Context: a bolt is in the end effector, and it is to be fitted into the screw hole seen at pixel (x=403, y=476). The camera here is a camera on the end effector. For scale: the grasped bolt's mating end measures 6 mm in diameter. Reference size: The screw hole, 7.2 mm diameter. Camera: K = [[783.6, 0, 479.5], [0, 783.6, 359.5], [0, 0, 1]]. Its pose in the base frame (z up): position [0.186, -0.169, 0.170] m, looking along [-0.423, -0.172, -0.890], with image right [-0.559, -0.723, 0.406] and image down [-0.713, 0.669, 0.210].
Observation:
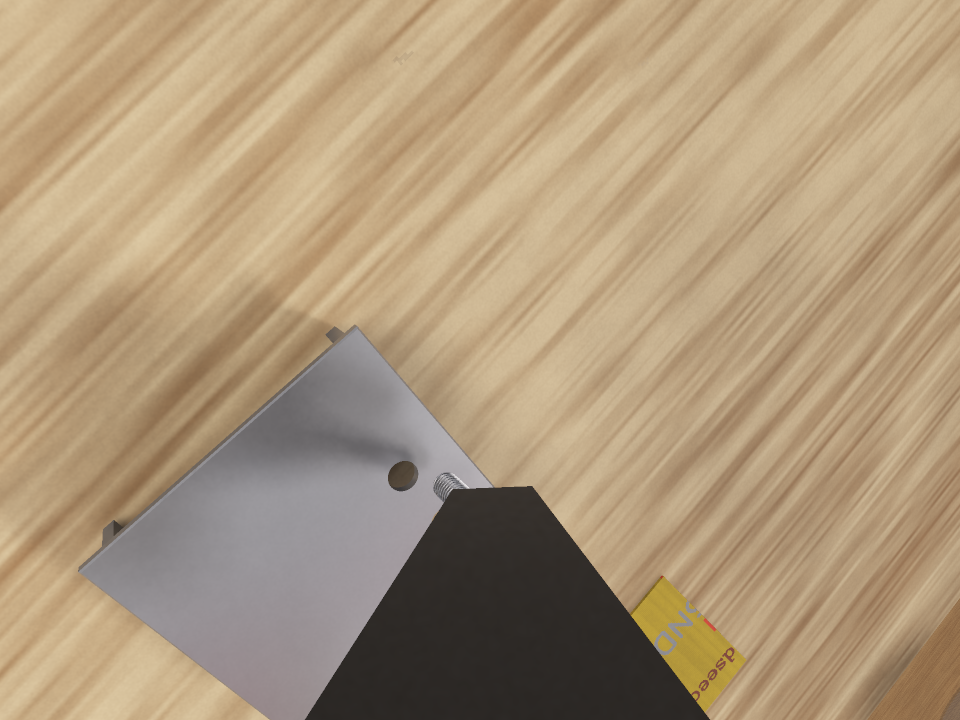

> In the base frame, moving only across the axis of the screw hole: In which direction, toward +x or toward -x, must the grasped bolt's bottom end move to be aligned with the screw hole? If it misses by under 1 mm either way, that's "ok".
+x
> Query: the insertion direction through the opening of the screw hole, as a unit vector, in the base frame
[0.00, 0.00, -1.00]
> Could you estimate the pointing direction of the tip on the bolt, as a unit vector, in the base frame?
[0.00, 0.00, -1.00]
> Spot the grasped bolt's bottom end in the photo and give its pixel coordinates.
x=445, y=484
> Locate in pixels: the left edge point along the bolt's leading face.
x=432, y=486
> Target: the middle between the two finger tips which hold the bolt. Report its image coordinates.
x=494, y=530
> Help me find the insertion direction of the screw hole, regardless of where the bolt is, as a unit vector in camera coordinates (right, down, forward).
[-0.41, -0.21, 0.89]
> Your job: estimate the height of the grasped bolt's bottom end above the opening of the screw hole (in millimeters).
8
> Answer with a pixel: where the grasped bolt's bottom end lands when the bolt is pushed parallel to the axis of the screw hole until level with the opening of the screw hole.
x=431, y=471
